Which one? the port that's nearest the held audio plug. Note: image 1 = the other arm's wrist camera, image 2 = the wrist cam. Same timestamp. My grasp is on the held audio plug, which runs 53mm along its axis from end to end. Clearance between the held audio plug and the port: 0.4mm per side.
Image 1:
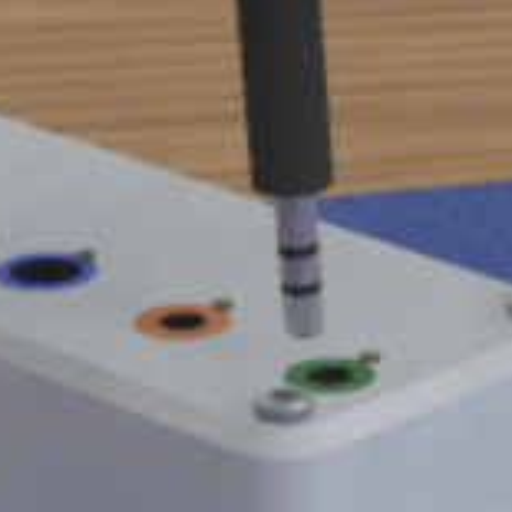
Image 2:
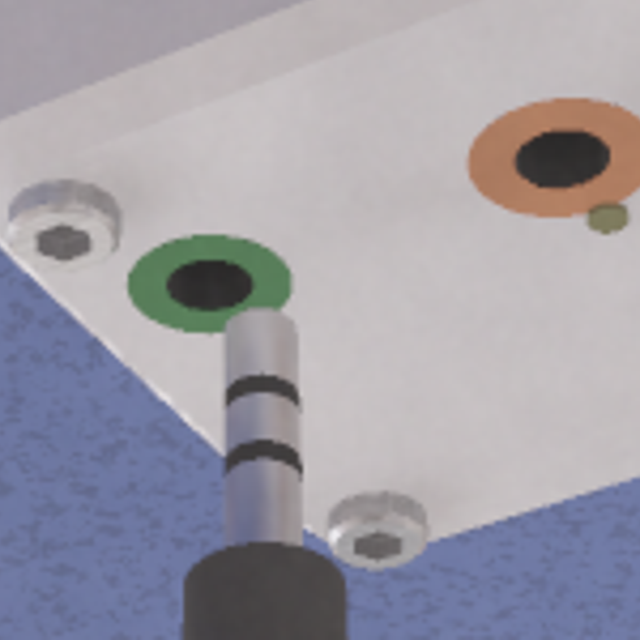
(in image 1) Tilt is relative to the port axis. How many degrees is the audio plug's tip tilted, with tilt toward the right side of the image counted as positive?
2°

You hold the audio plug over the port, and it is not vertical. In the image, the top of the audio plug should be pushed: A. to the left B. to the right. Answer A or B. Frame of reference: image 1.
B

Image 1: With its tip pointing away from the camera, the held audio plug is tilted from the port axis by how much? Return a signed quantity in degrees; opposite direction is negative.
1

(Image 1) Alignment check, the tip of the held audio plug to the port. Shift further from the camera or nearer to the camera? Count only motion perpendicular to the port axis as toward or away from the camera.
Nearer
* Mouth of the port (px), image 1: [329, 375]
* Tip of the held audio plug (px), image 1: [304, 333]
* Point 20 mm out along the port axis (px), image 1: [322, 157]
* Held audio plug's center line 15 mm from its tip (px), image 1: [291, 171]
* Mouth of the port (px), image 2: [209, 284]
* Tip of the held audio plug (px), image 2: [260, 322]
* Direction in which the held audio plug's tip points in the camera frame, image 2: [0.00, -0.62, 0.78]
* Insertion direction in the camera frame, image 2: [-0.01, -0.66, 0.75]
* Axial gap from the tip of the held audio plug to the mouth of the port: 3.3 mm
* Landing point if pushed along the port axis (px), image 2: [258, 265]
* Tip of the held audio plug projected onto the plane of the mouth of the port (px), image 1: [306, 368]
